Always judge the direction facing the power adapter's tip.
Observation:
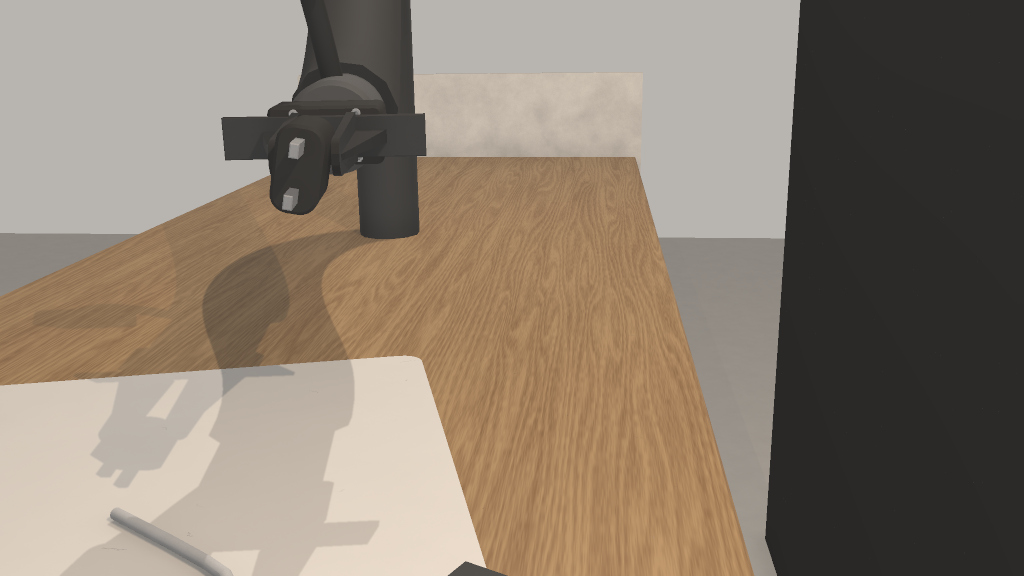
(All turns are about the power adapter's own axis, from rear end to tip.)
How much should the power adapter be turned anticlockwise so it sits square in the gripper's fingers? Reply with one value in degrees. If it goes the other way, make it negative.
11
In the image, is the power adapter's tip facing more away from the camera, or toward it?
toward
